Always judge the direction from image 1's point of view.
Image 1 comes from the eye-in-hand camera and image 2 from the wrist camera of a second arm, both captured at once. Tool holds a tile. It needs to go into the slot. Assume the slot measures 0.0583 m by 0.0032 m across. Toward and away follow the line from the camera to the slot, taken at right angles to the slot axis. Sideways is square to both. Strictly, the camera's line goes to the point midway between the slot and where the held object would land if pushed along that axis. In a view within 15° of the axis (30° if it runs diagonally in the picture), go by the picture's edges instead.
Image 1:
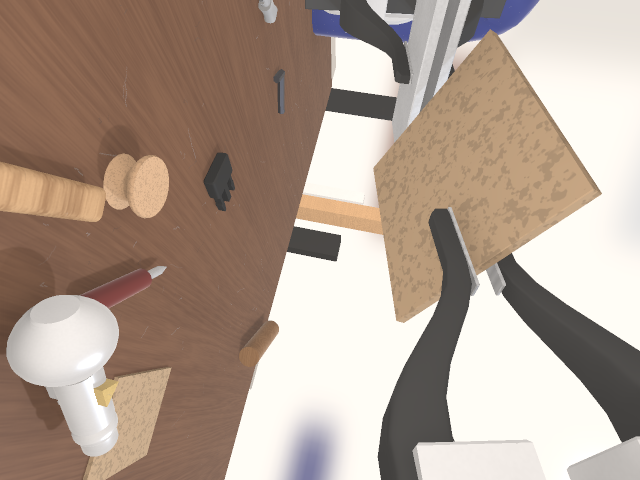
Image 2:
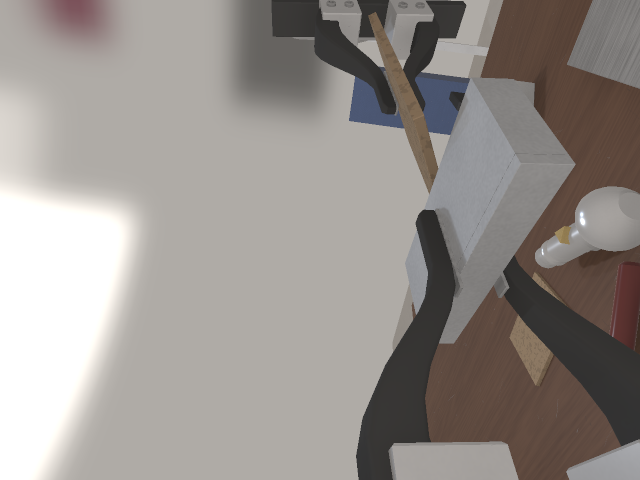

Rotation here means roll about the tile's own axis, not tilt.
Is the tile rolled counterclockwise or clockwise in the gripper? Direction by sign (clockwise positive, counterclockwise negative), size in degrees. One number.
27
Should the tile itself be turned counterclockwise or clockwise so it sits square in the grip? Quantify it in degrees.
Counterclockwise, 27°
